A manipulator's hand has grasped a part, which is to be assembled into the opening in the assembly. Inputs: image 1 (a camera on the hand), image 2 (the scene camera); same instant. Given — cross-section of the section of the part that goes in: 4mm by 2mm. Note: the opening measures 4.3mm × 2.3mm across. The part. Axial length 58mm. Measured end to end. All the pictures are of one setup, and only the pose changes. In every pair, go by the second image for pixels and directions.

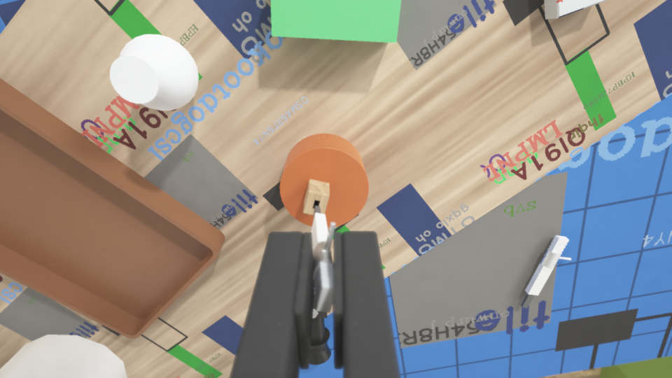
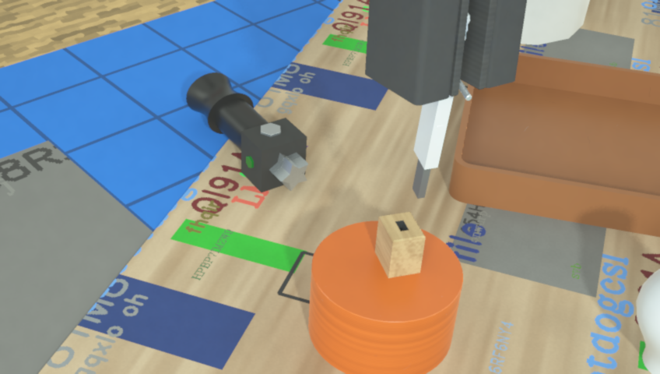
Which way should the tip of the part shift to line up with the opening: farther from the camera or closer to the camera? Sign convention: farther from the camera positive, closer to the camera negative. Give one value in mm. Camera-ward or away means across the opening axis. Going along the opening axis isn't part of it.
+5

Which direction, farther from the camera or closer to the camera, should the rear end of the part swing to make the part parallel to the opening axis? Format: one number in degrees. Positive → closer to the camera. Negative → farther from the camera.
-7.9

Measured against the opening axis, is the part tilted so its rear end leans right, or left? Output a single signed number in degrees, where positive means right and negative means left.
+2.6

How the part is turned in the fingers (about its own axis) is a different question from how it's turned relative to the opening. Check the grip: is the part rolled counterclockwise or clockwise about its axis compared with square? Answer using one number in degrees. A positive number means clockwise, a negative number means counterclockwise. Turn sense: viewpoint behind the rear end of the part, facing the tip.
+13.5
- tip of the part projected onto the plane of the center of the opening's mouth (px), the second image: (412, 237)
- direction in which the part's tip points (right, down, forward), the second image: [-0.08, 0.71, 0.70]

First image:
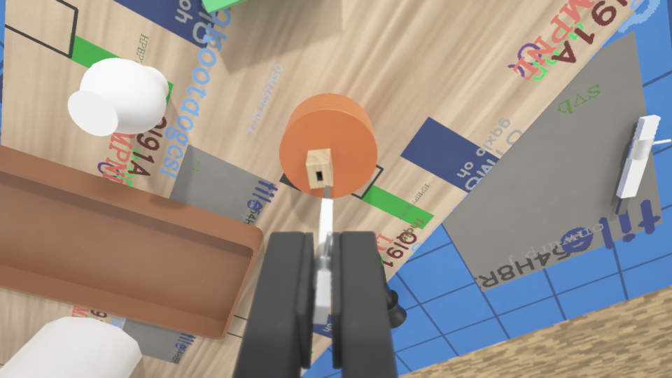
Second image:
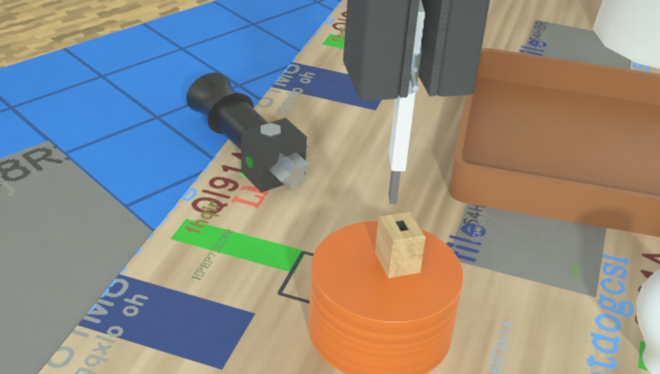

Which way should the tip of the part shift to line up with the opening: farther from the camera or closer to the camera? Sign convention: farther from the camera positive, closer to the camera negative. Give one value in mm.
0

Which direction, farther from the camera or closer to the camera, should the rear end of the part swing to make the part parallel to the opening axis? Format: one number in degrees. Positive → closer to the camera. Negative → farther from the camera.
-0.1

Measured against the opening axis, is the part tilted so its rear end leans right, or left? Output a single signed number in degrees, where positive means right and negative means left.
0.0

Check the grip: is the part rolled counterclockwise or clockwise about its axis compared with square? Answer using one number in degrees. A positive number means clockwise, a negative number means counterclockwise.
+8.7
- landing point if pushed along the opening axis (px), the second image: (389, 223)
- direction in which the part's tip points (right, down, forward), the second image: [-0.05, 0.80, 0.60]

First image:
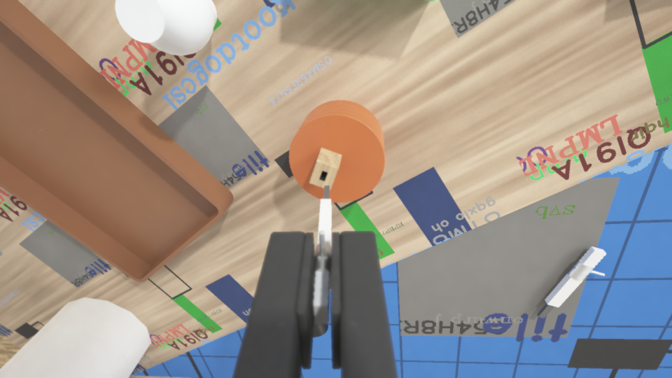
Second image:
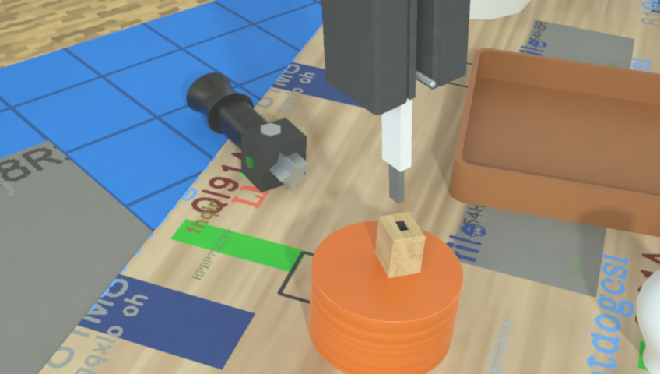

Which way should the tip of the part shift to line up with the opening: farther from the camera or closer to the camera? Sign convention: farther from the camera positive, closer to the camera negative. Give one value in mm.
+1

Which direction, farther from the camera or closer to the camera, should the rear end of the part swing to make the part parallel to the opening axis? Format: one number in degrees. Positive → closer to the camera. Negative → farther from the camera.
-3.0

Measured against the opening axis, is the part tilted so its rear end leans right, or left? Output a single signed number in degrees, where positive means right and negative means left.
-5.3

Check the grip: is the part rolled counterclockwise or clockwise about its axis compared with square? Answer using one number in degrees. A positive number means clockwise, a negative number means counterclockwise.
0.0
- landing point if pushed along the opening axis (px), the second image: (393, 227)
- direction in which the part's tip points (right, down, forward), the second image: [0.05, 0.78, 0.62]

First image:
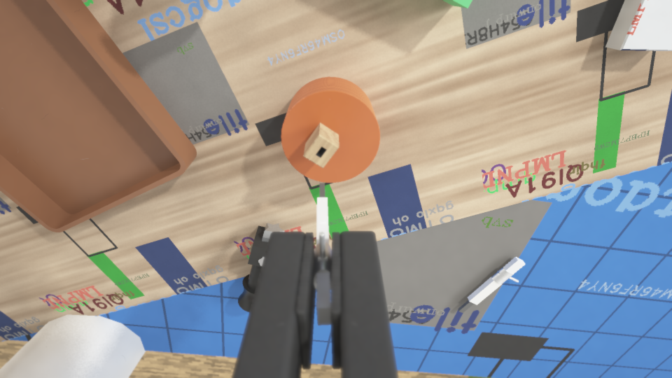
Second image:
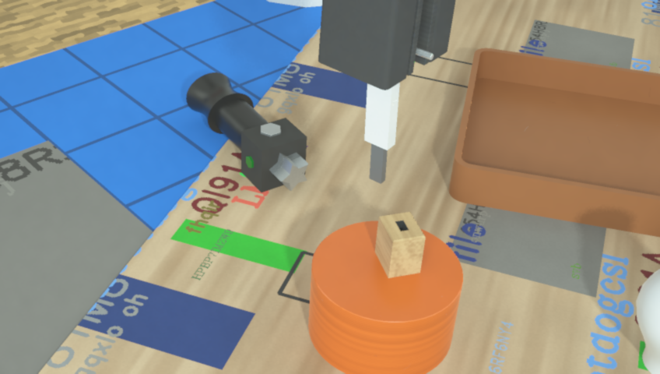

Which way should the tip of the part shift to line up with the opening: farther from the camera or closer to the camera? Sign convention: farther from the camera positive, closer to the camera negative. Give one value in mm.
-4

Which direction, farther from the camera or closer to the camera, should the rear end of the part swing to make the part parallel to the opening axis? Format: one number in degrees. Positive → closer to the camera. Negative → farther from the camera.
-0.8

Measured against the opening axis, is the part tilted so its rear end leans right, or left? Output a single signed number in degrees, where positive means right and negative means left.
-1.8

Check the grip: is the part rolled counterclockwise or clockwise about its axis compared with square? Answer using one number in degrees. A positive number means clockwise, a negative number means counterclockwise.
0.0
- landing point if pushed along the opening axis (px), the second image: (373, 212)
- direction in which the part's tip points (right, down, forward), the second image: [-0.02, 0.80, 0.60]

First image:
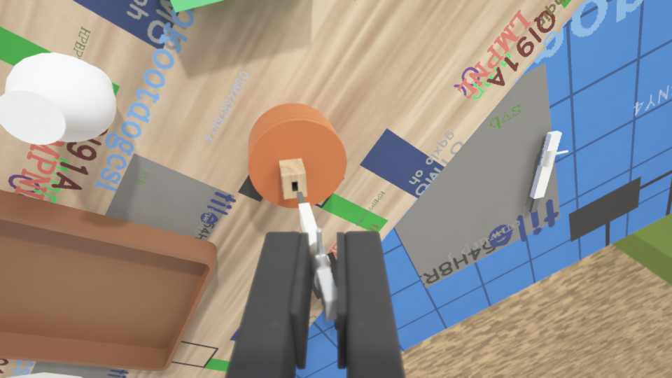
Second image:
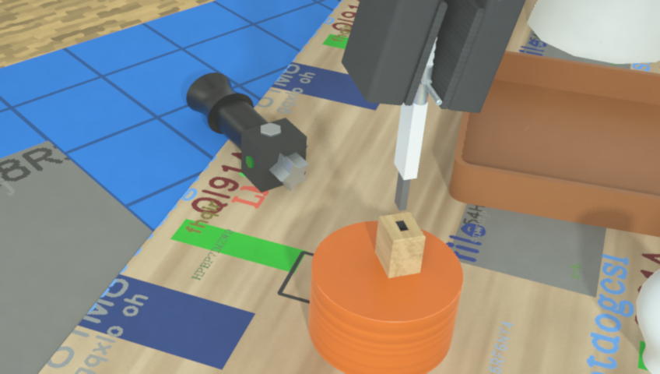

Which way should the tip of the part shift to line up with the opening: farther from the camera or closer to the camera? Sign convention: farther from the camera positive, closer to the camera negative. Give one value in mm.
0

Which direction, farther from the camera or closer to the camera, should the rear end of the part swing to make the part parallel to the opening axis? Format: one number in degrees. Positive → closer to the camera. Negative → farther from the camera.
-2.8

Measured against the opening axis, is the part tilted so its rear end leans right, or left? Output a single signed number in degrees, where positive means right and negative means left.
+0.5

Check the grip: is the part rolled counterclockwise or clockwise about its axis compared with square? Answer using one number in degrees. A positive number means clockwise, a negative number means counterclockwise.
-0.7
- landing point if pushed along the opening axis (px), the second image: (397, 225)
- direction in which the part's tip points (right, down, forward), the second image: [-0.06, 0.77, 0.63]
